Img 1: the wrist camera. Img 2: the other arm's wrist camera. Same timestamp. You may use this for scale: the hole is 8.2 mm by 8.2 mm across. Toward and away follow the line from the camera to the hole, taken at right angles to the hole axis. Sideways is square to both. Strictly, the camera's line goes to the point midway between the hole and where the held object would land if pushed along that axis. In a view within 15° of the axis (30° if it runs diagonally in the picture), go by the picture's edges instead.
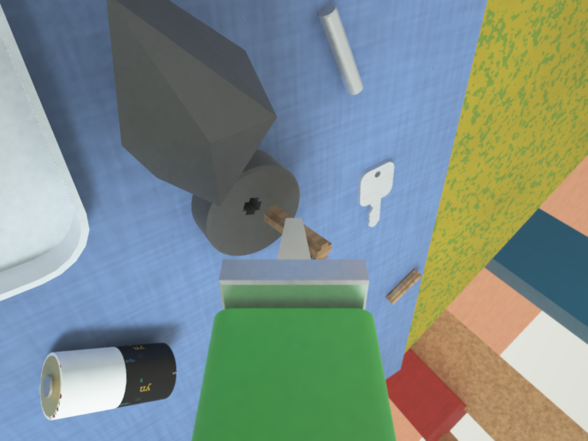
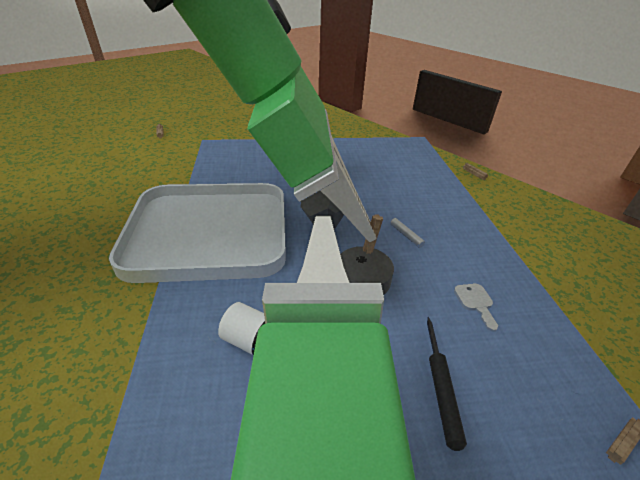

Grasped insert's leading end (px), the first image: (271, 214)
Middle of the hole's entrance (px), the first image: (252, 206)
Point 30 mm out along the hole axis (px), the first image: (292, 248)
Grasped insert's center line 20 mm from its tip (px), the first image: (305, 237)
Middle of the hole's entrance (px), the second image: (361, 259)
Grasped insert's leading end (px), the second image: (367, 250)
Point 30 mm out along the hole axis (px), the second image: (365, 228)
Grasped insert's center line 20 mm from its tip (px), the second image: (374, 229)
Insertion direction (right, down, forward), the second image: [-0.04, 0.76, 0.65]
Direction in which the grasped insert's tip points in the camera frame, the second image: [-0.17, 0.78, 0.60]
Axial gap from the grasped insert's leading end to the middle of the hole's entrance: 8.9 mm
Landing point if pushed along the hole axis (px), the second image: (366, 259)
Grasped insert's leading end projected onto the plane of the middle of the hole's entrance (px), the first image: (260, 202)

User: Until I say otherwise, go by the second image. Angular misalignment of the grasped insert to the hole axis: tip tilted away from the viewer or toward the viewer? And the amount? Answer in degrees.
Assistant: 5° toward

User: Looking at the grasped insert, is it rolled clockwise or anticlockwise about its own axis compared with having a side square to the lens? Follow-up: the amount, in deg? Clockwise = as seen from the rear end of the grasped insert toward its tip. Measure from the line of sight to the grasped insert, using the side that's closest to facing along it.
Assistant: Can't tell exactly from this view: somewhere between 6° anticlockwise and 43° anticlockwise. A closer look or another angle would help.

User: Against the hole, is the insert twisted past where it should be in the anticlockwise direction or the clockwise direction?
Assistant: anticlockwise

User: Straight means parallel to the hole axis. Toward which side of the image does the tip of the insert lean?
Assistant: Left

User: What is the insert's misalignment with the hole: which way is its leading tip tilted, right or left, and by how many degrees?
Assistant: Left, 7 degrees

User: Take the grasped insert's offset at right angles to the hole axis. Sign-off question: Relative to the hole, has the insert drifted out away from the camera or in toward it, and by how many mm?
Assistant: Out away from the camera, 1.2 mm

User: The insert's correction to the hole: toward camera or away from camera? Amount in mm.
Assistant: Toward camera, 1.2 mm.
